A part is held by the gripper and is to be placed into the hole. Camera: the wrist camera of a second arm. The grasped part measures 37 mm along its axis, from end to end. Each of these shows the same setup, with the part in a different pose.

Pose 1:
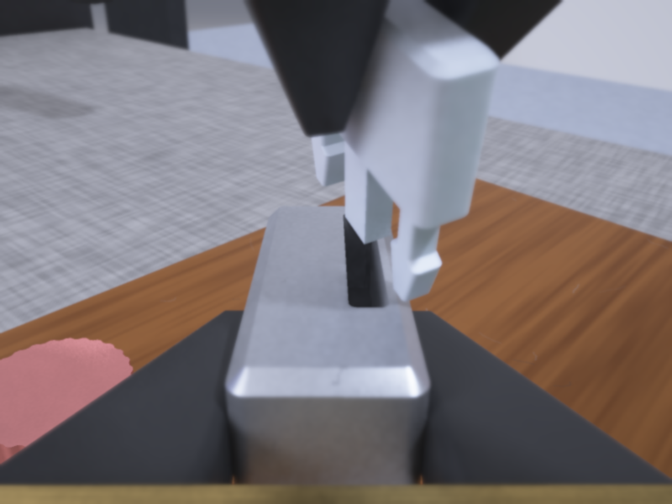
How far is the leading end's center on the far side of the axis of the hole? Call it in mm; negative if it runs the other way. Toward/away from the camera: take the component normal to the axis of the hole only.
-3
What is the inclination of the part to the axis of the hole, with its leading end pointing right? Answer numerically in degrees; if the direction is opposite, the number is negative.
0
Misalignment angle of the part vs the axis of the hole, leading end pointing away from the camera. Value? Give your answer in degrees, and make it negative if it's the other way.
21
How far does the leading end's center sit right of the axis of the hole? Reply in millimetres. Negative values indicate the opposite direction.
1
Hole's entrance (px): [362, 252]
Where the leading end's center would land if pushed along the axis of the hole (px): [366, 260]

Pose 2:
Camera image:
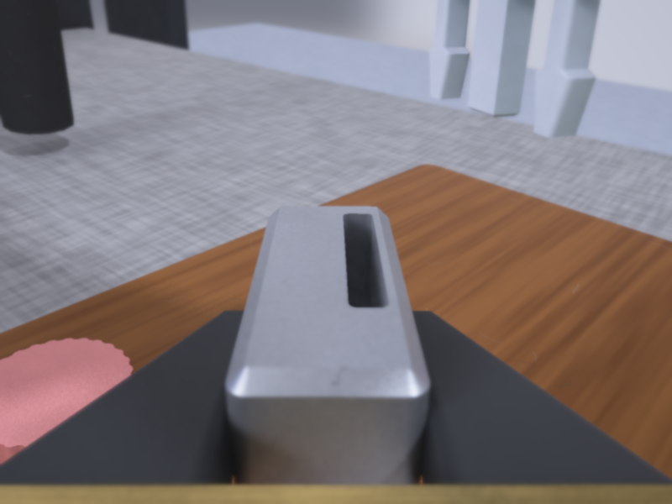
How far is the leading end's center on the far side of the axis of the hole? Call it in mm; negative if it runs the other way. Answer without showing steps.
3
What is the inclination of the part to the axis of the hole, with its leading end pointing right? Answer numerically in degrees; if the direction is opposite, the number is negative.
0
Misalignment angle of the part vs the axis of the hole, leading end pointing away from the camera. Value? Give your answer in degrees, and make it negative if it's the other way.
0
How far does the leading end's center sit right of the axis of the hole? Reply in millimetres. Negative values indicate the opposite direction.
18
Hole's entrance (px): [362, 252]
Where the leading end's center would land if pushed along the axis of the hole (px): [475, 253]

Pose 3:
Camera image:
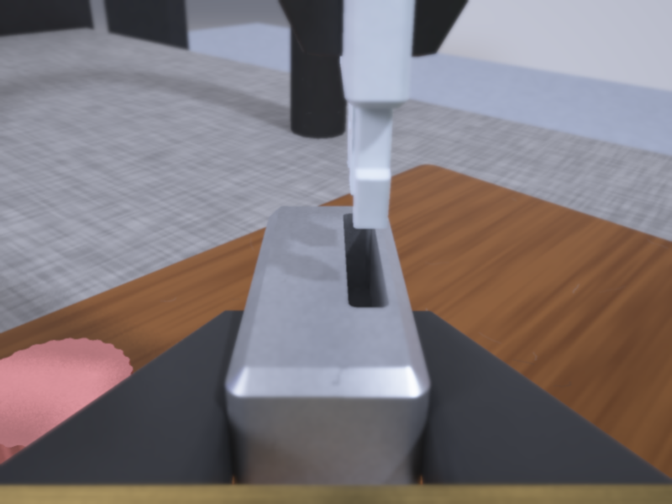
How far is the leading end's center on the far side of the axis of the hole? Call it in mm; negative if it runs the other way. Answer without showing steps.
0
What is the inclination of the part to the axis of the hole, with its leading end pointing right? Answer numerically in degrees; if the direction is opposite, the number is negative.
0
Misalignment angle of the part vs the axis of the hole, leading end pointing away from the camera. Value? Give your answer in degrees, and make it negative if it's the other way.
0
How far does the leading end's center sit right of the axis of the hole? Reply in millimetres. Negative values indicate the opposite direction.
0
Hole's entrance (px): [362, 252]
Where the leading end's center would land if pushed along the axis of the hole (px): [362, 252]

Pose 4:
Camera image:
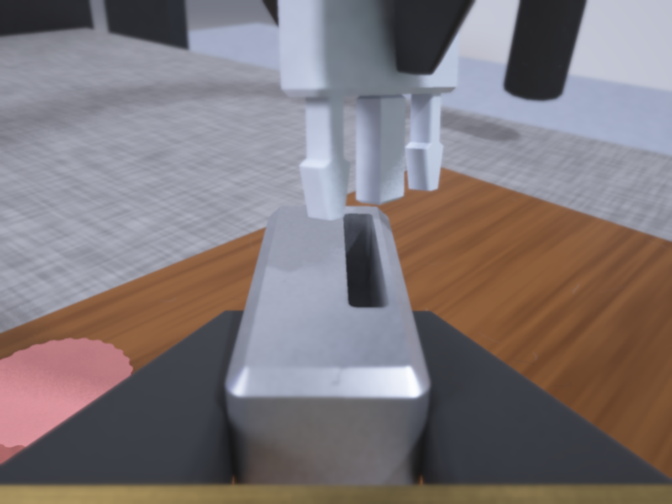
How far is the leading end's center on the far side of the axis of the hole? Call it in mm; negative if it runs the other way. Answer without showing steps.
1
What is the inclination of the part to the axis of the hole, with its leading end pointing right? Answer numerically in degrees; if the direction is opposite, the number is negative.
2
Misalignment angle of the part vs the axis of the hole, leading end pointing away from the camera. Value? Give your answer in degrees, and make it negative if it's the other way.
-9
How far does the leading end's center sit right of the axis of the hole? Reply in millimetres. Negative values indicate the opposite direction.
3
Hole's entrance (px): [362, 252]
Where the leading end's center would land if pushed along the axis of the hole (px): [378, 251]

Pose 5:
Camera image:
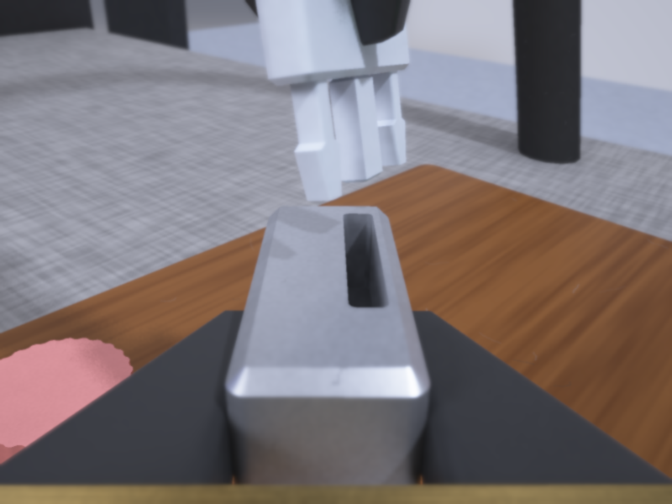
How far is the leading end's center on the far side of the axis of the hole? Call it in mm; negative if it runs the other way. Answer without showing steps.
5
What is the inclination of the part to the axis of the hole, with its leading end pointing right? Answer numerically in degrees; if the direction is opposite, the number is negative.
8
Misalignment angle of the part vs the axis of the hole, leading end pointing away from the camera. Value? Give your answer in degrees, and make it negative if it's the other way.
-8
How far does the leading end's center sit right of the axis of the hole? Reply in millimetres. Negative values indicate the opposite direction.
0
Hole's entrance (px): [362, 252]
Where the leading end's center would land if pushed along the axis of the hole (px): [360, 239]

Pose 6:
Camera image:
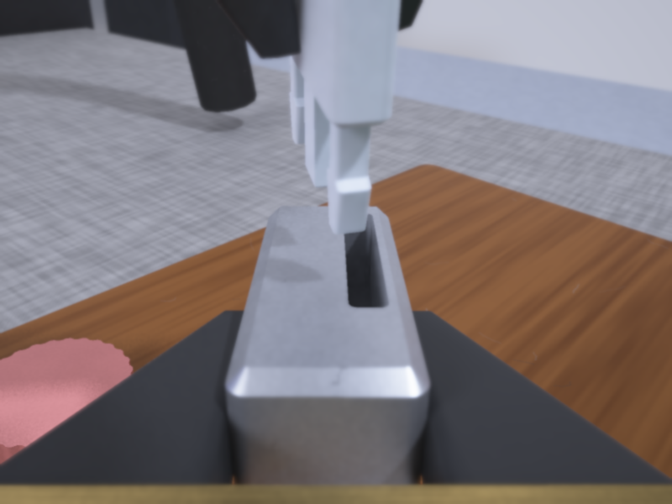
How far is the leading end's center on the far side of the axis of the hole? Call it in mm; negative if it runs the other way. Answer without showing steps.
-1
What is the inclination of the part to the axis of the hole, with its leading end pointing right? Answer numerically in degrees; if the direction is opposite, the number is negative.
-1
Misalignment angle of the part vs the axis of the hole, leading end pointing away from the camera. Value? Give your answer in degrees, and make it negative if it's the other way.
11
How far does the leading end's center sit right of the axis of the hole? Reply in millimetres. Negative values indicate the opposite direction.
-6
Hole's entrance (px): [362, 252]
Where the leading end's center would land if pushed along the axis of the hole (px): [324, 254]

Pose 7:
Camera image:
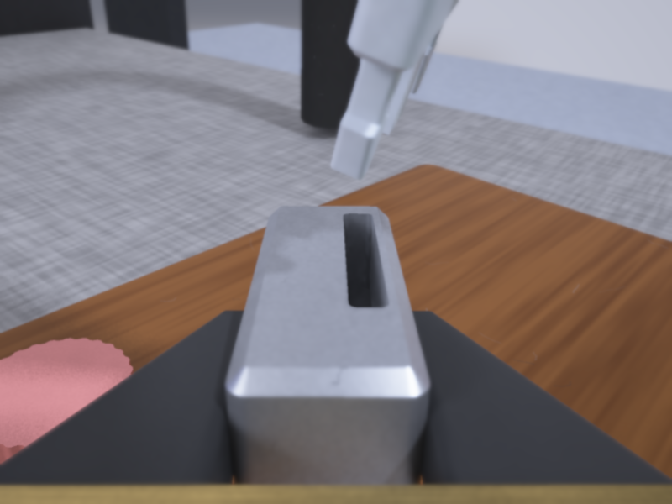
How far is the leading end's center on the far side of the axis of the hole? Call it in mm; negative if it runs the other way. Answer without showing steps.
-2
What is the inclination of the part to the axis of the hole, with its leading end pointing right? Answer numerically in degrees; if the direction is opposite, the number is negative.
-15
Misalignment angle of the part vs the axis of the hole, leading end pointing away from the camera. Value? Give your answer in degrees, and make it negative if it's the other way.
19
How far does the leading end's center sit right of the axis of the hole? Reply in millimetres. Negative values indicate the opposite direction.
2
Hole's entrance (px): [362, 252]
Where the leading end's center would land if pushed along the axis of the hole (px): [374, 256]

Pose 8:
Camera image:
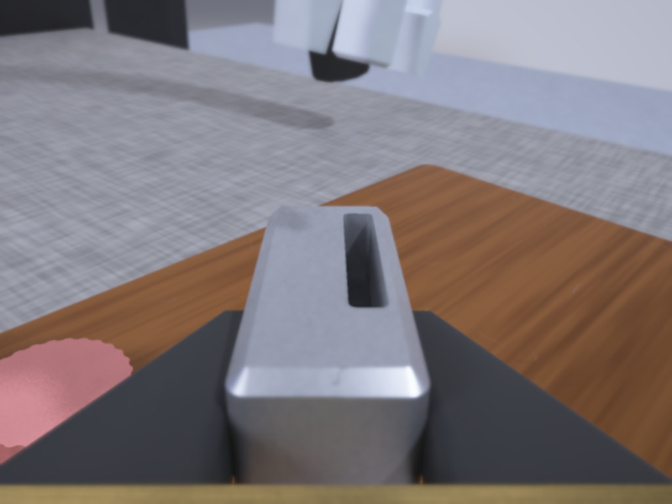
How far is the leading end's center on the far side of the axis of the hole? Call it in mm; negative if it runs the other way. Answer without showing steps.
-16
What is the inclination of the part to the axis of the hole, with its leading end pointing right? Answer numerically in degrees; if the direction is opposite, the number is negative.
-12
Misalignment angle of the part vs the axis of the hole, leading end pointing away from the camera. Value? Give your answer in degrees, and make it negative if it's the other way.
-7
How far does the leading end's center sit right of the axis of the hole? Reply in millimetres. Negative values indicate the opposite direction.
-1
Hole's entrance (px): [362, 252]
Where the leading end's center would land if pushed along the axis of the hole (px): [355, 299]
